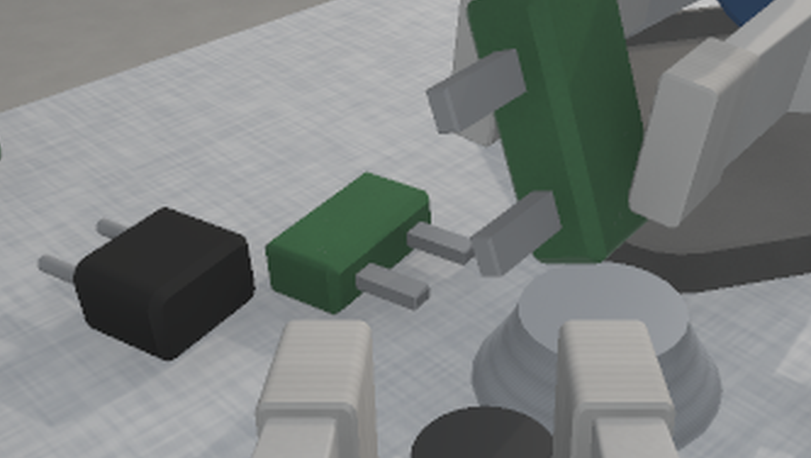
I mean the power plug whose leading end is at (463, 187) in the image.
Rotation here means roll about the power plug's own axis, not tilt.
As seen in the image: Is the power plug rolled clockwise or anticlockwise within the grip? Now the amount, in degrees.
Anticlockwise, 28°
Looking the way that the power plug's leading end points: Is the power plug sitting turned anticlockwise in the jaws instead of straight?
No
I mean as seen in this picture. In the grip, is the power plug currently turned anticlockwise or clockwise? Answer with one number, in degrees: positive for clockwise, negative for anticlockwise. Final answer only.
-28
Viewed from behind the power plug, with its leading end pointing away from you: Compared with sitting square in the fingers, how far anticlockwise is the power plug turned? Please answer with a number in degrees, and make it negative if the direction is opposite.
-28
